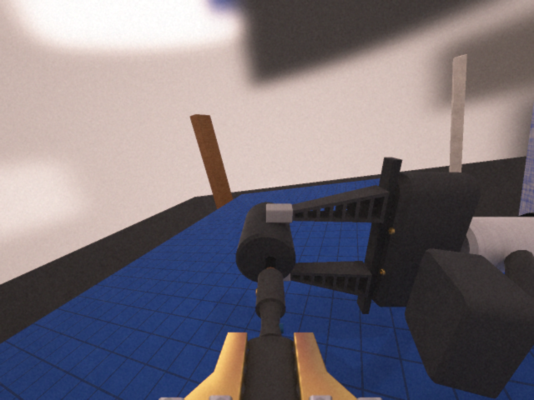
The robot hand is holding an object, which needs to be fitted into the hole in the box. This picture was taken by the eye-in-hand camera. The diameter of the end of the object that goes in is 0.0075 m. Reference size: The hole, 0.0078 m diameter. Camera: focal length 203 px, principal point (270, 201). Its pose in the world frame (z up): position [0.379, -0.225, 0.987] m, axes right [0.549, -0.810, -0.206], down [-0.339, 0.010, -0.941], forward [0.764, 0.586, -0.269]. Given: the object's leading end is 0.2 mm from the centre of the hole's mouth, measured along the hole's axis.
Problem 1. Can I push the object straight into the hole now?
Yes. It's lined up and straight, so push it straight in.

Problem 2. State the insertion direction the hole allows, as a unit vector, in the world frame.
[0.83, 0.55, 0.07]

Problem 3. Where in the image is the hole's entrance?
(270, 261)

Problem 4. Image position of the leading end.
(270, 261)

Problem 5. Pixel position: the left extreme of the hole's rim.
(264, 261)

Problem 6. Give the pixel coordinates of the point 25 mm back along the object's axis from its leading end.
(270, 290)

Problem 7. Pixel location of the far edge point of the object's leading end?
(270, 266)

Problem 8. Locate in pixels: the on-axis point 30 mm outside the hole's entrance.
(270, 297)

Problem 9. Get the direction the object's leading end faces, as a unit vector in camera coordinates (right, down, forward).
[0.00, -0.34, 0.94]

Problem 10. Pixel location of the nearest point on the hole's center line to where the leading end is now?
(270, 261)

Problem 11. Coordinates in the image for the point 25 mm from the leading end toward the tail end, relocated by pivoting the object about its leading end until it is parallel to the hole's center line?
(270, 290)

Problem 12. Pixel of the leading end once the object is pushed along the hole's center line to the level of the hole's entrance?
(270, 261)

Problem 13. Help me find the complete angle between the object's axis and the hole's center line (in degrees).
0
